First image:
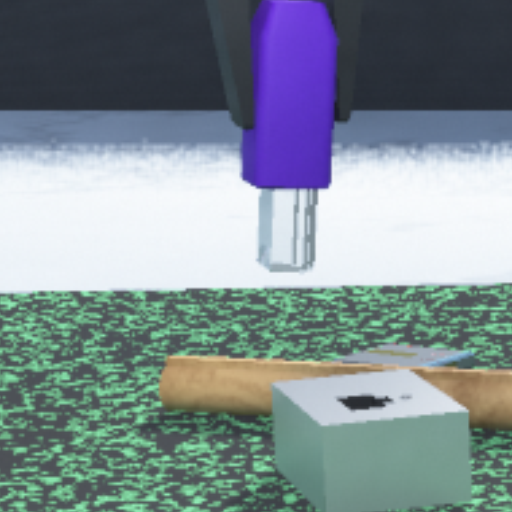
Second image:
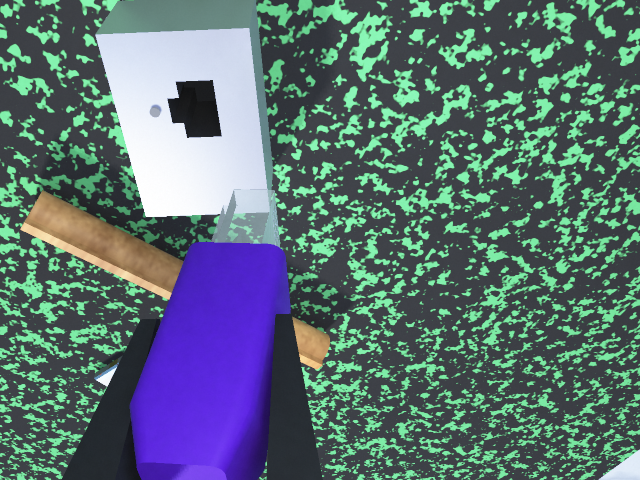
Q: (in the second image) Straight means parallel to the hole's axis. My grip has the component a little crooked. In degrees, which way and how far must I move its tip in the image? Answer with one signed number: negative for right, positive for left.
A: 6°
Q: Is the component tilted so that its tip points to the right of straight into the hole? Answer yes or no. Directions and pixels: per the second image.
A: yes
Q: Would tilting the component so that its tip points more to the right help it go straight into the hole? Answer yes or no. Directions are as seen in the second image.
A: no
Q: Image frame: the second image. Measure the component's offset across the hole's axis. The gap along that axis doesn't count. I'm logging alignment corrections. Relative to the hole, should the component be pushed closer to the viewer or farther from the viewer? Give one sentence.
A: It should be pushed closer to the viewer.
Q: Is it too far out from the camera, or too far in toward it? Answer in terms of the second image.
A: Too far out from the camera, 3.5 mm.
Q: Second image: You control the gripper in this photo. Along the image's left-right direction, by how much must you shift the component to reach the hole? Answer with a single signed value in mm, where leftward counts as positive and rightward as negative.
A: +13.4 mm
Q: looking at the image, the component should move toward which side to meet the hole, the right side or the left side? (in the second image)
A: the left side
